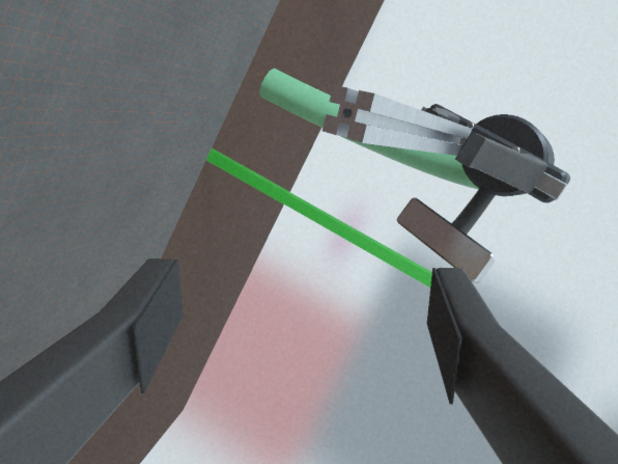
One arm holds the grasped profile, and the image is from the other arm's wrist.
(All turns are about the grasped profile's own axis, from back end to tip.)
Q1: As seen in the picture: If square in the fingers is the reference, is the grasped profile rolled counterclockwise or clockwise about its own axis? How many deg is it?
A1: 15.7° counterclockwise
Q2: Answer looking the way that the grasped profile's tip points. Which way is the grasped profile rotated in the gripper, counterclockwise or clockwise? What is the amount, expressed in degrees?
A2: 15.7° clockwise
